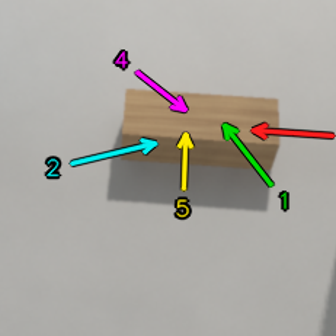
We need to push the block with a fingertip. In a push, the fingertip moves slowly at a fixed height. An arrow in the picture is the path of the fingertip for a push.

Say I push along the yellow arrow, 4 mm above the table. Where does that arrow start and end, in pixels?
From [183, 188] to [185, 134]

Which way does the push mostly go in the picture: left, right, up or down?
up

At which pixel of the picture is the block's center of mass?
[198, 129]

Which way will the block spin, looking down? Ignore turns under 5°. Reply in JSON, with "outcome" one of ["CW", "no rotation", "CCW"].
{"outcome": "CW"}
